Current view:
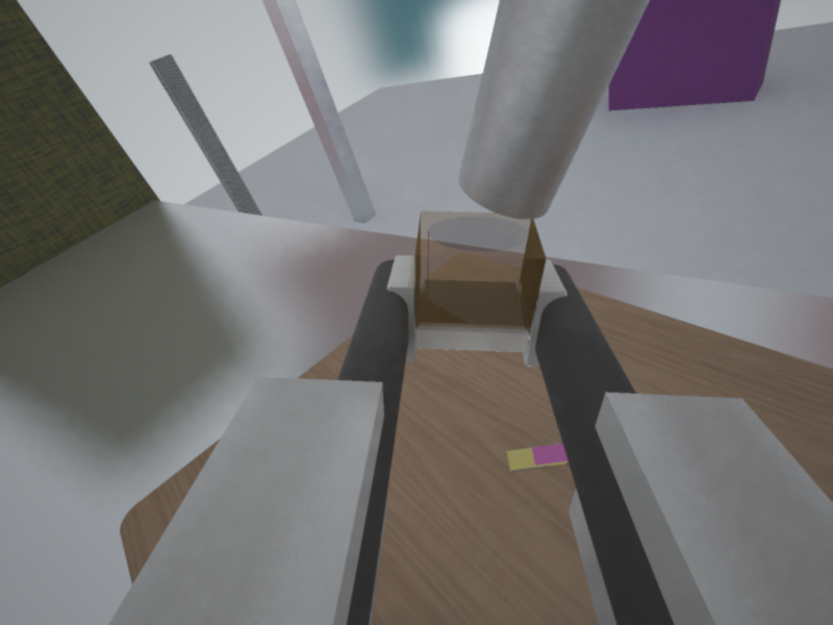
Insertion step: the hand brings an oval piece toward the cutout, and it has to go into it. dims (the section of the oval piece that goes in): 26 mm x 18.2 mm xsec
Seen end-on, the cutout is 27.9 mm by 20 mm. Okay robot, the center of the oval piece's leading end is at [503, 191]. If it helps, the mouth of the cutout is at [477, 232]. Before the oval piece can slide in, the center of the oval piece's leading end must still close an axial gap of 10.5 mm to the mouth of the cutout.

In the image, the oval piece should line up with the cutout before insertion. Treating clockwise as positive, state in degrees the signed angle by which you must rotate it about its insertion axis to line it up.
-26°
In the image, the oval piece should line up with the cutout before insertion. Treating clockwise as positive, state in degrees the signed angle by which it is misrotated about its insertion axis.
+26°
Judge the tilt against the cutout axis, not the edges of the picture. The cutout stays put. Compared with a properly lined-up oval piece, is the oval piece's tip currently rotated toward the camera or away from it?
The tip is rotated 15° away from the camera.
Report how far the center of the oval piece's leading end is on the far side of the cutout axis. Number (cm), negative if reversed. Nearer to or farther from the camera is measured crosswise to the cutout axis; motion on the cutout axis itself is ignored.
0.5
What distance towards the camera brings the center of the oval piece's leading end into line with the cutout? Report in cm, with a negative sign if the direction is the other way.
0.5
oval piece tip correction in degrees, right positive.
9
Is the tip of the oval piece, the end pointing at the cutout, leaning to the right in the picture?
No
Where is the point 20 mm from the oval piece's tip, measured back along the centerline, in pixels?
[527, 122]
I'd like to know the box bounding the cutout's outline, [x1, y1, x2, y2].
[428, 216, 528, 251]
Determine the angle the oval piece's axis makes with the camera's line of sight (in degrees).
53°
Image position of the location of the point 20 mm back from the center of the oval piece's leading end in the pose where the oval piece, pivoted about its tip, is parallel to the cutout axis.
[513, 110]
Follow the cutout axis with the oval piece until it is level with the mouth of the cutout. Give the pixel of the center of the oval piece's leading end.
[498, 226]
